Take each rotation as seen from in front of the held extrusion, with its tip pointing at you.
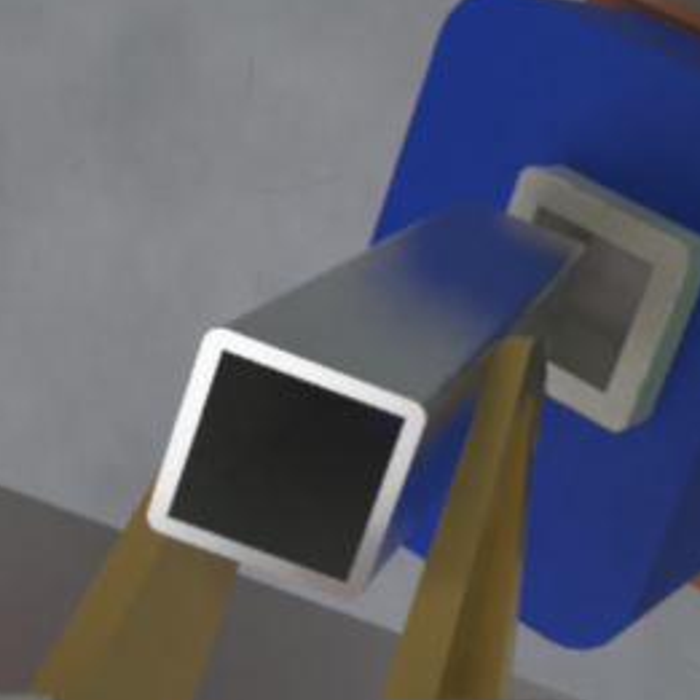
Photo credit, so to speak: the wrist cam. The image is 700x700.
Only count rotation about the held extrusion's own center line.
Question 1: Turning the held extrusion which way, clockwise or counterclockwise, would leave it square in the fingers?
clockwise
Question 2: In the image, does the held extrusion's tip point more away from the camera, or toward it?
away
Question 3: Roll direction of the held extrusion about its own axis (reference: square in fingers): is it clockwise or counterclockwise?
counterclockwise
